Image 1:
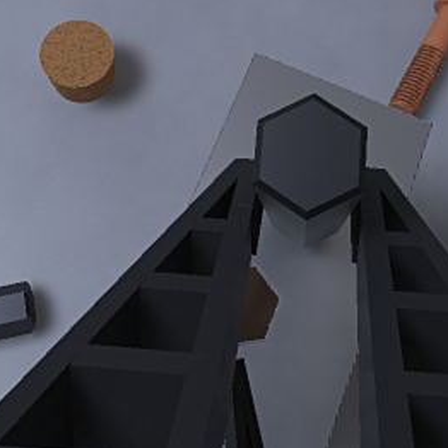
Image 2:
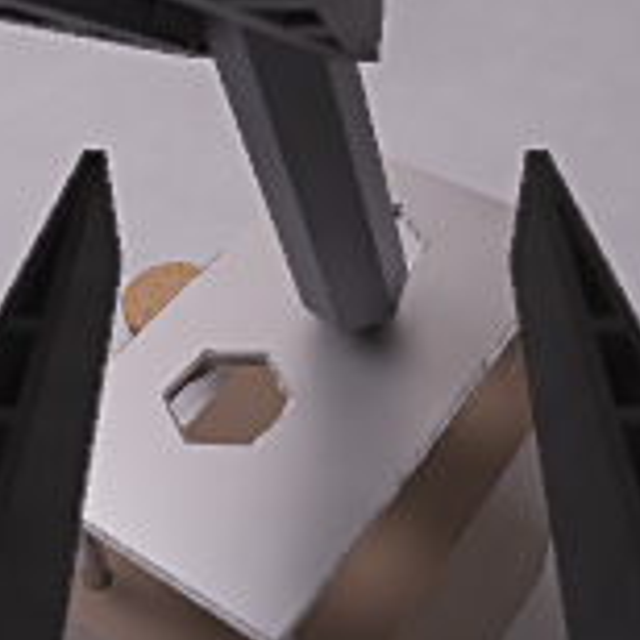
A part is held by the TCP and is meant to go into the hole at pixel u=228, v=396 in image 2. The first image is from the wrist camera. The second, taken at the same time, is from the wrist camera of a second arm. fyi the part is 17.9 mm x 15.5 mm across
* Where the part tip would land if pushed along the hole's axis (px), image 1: (304, 214)
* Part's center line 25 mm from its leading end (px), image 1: (307, 201)
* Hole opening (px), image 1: (239, 304)
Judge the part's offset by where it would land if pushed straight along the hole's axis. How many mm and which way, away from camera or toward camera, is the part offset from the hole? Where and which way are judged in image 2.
15.4 mm away from the camera.
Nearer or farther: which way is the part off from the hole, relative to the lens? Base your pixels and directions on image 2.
Farther
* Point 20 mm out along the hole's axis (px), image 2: (212, 308)
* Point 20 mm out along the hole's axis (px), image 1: (246, 297)
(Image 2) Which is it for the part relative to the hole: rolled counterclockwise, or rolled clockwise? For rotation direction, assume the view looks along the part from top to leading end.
Counterclockwise
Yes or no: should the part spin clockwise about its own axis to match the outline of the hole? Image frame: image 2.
Yes
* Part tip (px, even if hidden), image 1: (306, 211)
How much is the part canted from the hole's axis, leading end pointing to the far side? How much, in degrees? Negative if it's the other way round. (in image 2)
3
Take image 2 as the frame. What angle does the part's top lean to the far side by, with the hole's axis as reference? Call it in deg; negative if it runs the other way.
-3
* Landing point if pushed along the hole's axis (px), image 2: (357, 307)
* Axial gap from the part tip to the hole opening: 3.3 mm
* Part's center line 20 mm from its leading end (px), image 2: (332, 210)
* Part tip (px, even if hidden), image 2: (357, 293)
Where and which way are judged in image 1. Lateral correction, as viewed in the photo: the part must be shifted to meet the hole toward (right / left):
Left
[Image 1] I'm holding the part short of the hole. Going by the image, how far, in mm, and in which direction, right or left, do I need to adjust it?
15.8 mm, left
